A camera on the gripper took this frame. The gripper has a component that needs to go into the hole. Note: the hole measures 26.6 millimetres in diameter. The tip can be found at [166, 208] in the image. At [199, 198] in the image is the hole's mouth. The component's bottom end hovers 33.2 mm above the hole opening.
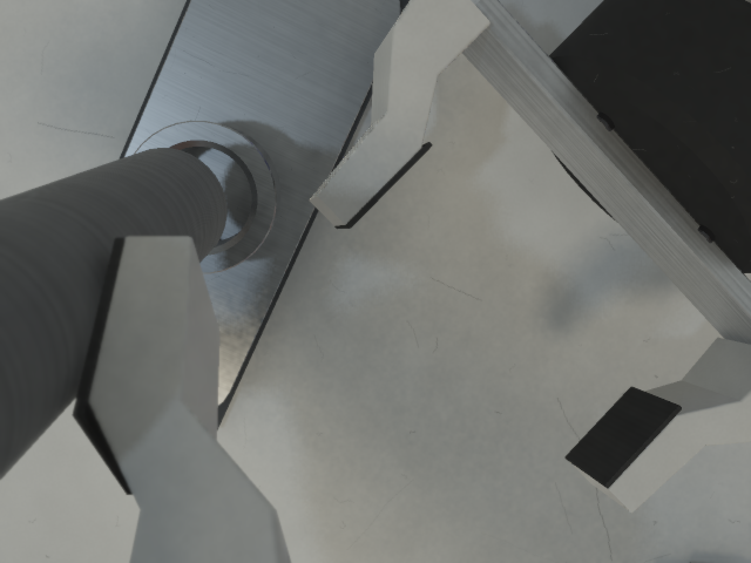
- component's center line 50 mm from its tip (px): [86, 260]
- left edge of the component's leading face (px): [106, 208]
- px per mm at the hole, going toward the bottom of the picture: 3.9
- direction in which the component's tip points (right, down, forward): [0.00, -0.25, 0.97]
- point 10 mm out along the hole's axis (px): [193, 200]
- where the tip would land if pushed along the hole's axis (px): [190, 200]
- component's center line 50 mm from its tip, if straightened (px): [108, 230]
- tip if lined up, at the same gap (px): [177, 206]
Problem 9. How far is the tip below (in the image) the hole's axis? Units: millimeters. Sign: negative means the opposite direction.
+0.4
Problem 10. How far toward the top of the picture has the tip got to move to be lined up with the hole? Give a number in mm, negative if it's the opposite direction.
+0.4
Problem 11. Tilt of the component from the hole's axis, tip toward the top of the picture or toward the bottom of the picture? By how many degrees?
up, 6°
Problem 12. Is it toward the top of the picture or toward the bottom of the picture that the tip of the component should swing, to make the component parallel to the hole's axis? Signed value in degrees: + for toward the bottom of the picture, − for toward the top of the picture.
+6
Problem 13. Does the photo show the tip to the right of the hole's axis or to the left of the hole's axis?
left
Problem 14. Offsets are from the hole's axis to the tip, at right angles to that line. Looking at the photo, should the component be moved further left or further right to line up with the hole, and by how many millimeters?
Further right, 2.3 mm
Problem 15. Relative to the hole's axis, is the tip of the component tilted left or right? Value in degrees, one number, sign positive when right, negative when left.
+4
